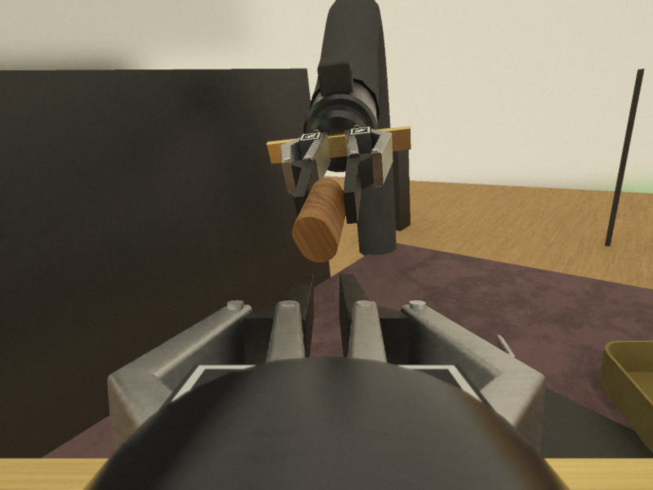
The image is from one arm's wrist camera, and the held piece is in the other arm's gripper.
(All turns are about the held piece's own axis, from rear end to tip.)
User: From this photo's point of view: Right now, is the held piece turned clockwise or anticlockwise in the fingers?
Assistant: anticlockwise

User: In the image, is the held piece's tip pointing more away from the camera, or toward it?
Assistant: toward

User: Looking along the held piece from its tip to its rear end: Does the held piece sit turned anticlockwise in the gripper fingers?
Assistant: yes

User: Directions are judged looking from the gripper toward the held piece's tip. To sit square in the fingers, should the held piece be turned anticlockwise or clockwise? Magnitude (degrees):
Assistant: anticlockwise, 20°
